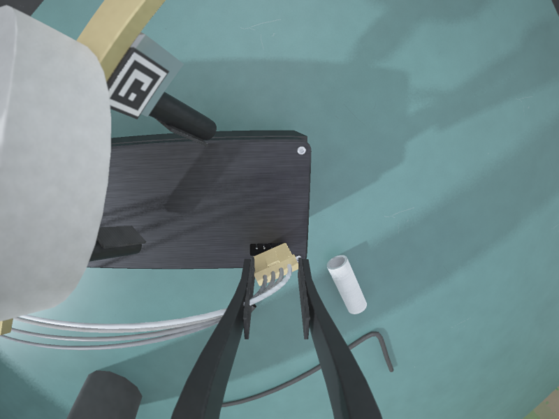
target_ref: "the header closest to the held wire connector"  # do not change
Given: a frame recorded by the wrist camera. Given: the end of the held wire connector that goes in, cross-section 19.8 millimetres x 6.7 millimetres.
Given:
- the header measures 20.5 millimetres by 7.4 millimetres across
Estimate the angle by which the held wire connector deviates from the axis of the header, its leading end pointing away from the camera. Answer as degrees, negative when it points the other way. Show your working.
If it were straight, the held wire connector would be seen about 28° from end-on
It's seen about 22° from end-on
Its rear end leans 28 - 22 = 6° closer to the camera, so its leading end points farther from the camera
Answer: 6
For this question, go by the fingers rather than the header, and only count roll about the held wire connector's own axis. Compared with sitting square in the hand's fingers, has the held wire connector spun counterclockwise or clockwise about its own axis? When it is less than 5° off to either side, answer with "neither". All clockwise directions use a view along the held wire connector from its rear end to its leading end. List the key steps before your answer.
Across its leading end, its midline runs from (254,262) to (287,247)
Square in the fingers, that would run from (252,255) to (289,254)
So it's rolled about 23° counterclockwise
Answer: Counterclockwise
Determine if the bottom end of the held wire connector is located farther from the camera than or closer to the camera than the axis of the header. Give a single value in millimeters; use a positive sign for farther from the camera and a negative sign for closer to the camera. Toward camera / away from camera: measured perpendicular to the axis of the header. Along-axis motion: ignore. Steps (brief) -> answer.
Leading end at (271,255), header at (268,249)
Gap along the axis ≈ 5.0 mm
Pushed straight in, it lands at (270,251)
Its miss has a component of 2.1 px farther from the camera
Scale that way ≈ 1.61 px/mm
Offset = 2.1 / 1.61 = 1.3 mm
Answer: 1.3
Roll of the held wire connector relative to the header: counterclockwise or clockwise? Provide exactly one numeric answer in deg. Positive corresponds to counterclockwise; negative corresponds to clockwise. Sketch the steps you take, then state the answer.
Across its leading end, its midline runs from (254,262) to (287,247)
Matched to the header, that would run from (252,256) to (289,253)
So it's rolled about 22° counterclockwise
Answer: 22
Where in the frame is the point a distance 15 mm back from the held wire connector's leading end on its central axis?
(275,265)
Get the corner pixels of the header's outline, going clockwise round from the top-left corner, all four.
(249,243), (286,242), (286,254), (250,255)
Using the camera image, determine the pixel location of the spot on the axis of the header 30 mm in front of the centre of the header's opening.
(273,277)
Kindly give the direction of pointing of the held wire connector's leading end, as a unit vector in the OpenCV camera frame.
[-0.16, -0.22, 0.96]
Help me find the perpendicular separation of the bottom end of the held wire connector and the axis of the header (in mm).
1.6
